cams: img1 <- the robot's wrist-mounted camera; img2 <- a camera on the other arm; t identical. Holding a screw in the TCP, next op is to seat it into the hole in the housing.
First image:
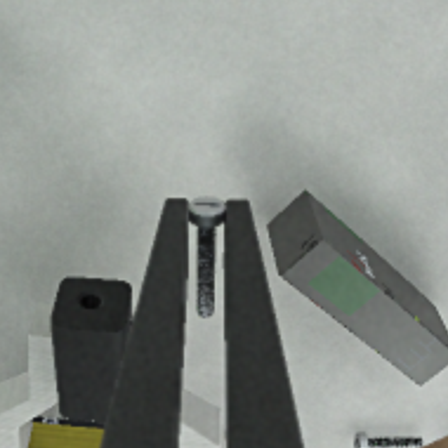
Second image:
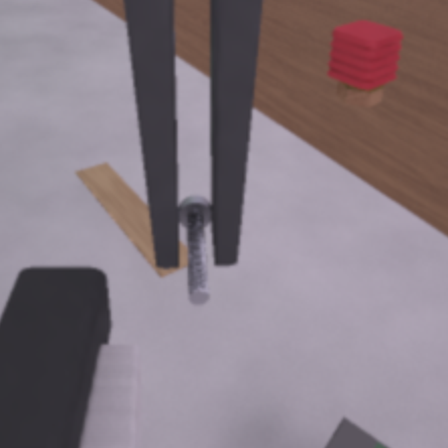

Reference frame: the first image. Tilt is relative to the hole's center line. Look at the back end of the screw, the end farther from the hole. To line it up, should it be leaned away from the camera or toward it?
Toward it
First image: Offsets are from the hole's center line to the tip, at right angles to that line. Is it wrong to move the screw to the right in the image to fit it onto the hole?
Yes
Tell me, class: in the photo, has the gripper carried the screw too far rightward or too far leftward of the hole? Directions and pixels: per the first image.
It has carried it too far rightward.
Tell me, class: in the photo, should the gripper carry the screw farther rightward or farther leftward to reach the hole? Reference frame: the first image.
It should carry it farther leftward.
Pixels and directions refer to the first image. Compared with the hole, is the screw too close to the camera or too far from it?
Too close
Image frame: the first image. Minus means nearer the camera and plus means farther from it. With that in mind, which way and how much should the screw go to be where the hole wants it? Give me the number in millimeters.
+3.4 mm
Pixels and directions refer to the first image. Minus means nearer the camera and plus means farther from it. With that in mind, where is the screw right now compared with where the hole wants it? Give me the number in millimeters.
-3.4 mm
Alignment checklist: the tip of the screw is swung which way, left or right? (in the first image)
right
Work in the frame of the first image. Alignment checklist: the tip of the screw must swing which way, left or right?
left
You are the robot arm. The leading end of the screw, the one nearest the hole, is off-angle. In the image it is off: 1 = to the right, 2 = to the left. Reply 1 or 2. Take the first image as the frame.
1
